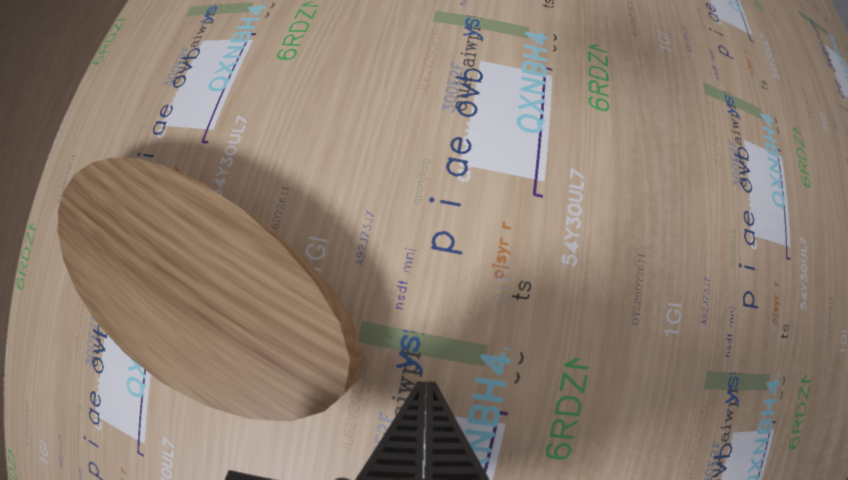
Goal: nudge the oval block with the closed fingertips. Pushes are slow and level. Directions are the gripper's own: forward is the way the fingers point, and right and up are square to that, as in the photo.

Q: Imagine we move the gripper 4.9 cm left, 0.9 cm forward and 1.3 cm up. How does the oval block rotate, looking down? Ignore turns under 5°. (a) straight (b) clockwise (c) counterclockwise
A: a
